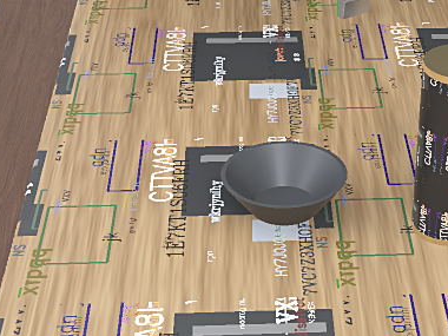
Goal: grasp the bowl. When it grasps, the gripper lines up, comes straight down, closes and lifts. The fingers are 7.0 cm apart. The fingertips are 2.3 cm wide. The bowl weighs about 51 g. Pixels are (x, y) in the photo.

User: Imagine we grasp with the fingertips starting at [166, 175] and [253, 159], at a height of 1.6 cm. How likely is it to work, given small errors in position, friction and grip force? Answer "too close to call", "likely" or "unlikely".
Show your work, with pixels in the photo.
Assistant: Way in: a finger hits the bowl at [254, 146].
Answer: unlikely
